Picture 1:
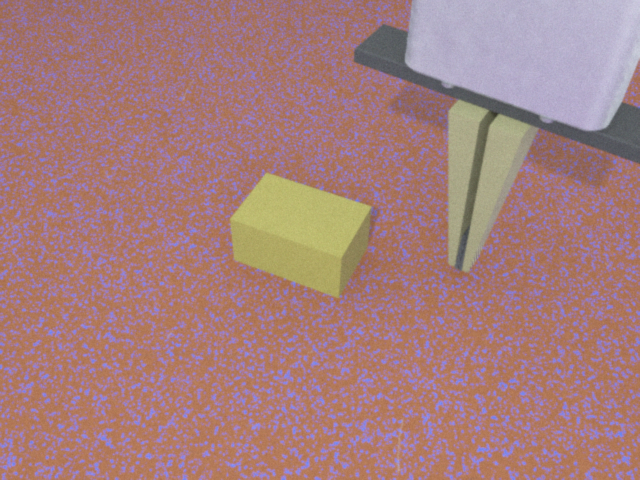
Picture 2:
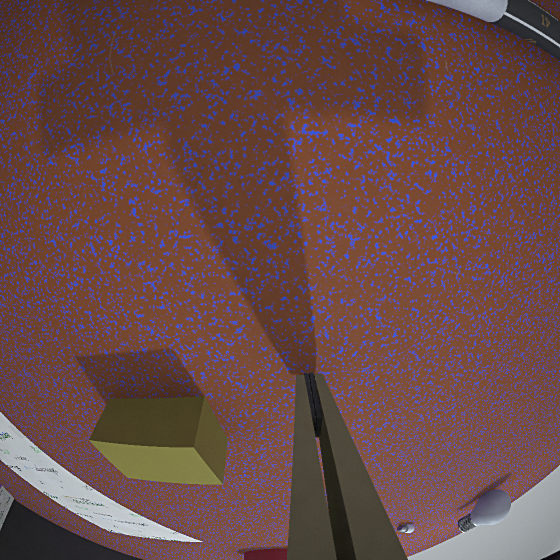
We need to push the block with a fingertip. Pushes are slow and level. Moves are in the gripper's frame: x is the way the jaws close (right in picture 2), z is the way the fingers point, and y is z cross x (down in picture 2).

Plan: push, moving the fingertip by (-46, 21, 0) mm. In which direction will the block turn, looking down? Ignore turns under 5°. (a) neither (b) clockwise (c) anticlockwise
a

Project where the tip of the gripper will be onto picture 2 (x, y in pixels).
(195, 418)

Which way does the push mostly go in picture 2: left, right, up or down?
left

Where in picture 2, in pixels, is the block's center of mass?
(161, 442)

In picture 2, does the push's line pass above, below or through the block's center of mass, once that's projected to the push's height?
Through it
